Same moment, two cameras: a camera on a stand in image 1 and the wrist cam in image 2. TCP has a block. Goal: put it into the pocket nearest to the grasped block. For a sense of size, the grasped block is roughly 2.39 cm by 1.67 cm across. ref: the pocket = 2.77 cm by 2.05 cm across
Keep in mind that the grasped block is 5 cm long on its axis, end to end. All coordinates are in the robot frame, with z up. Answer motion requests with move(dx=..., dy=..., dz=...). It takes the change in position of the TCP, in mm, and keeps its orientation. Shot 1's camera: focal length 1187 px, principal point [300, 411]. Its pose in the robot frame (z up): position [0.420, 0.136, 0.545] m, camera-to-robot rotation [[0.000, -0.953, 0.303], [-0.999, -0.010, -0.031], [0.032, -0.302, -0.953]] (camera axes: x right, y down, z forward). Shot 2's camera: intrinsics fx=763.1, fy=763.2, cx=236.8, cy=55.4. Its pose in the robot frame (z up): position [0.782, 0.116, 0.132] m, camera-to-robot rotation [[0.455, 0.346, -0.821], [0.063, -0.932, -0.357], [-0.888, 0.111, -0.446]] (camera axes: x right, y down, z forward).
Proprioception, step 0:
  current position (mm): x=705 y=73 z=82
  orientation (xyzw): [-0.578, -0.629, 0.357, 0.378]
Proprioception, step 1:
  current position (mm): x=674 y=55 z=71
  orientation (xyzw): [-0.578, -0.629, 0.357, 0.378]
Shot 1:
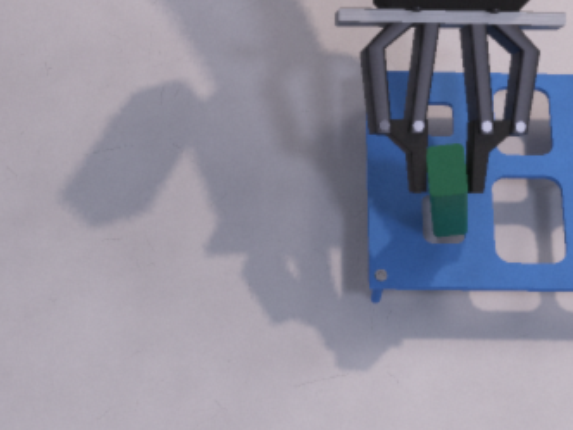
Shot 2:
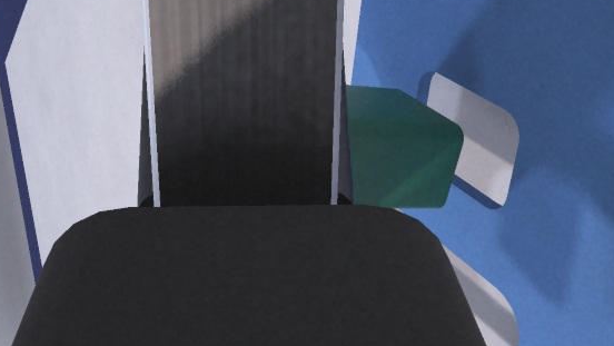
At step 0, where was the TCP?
x=705 y=73 z=82

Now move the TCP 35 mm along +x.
move(dx=35, dy=0, dz=0)

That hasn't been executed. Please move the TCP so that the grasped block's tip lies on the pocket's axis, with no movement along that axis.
move(dx=2, dy=1, dz=0)
